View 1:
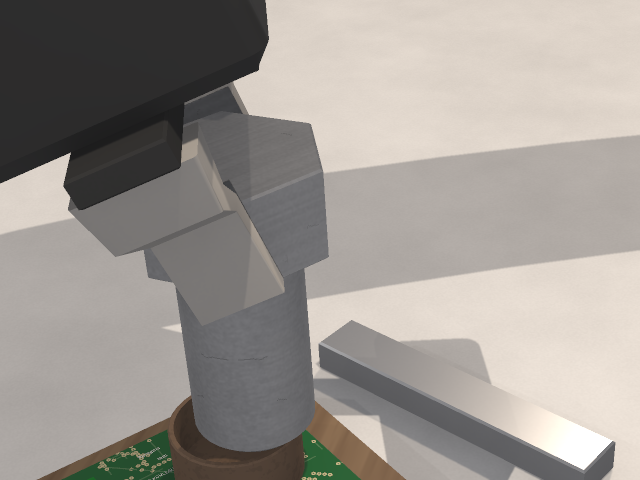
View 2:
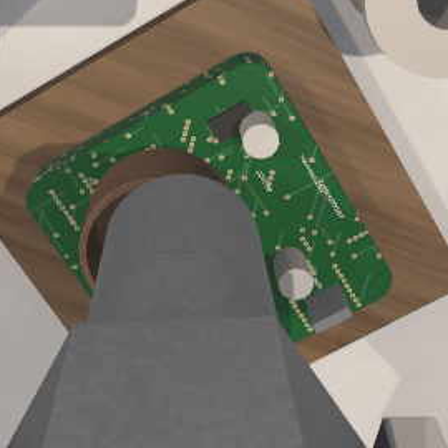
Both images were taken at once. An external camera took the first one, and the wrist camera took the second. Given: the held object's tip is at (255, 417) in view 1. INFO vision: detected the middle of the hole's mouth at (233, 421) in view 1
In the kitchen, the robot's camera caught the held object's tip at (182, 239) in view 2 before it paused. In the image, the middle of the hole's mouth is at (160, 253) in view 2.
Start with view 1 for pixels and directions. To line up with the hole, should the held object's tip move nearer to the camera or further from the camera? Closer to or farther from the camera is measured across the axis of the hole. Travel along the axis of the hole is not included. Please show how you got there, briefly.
View 1: tip at (255, 417), hole at (233, 421)
View 2: tip at (182, 239), hole at (160, 253)
Let g be the gap along the axis, d the offset away from view 1's camera, and s the offset to the right in view 1
s ≈ 5.2 mm
In view 1 it looks 0.2 mm out along the axis: 0.77 g + 0.64 d - 0.01 s = 0.2
In view 2 it looks 4.0 mm across the axis (right is positive): -0.99 d - 0.12 s = 4.0
Solving: g = 4.2 mm, d = -4.7 mm
=> further
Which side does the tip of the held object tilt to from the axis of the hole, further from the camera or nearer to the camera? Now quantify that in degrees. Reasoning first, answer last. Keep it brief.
Tip at (255, 417)
50 mm back along its center line: (235, 236)
If it were straight, that would be at (235, 236)
The difference has a component of 0.0 px nearer to the camera
At about 2.41 px/mm, that's 0.0 / 2.41 = 0.0 mm
Its rear end leans asin(0.0 / 50) = 0° that way
=> 0°
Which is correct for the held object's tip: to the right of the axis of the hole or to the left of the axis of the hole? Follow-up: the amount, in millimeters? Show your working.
Tip at (255, 417), hole at (233, 421)
Gap along the axis ≈ 4.2 mm
Pushed straight in, it lands at (257, 430)
Its miss has a component of 22.0 px to the right
Scale that way ≈ 4.2 px/mm
Offset = 22.0 / 4.2 = 5.2 mm
=> 5.2 mm right
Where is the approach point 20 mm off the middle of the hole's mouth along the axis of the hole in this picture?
(225, 354)
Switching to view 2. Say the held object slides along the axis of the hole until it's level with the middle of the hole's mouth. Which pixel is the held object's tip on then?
(182, 228)
